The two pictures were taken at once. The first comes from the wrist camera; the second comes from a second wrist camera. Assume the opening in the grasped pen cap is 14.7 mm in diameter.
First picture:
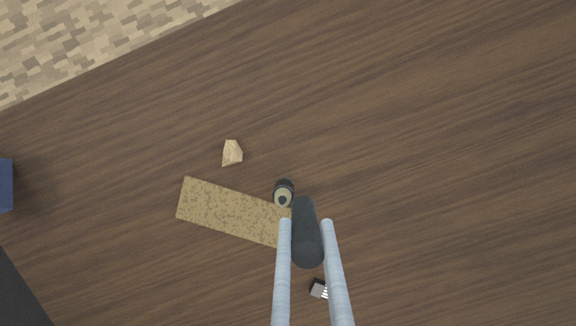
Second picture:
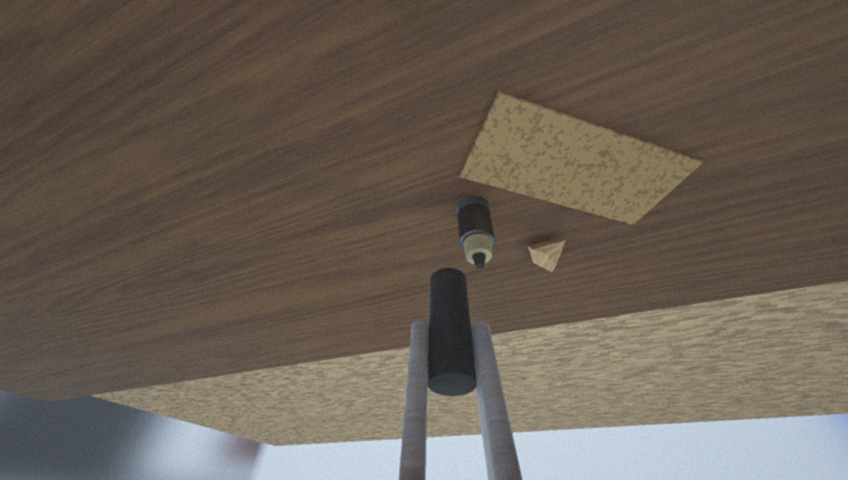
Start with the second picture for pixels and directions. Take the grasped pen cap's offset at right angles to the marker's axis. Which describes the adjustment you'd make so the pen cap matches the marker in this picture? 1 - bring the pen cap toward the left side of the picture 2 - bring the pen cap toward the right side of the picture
2
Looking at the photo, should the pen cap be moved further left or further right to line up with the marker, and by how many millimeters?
Further right, 16 mm
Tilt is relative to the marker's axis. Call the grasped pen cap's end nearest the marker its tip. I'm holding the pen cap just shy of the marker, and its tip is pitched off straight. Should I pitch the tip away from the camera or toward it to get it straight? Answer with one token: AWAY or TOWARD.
TOWARD
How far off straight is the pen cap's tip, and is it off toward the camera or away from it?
8°, away from the camera
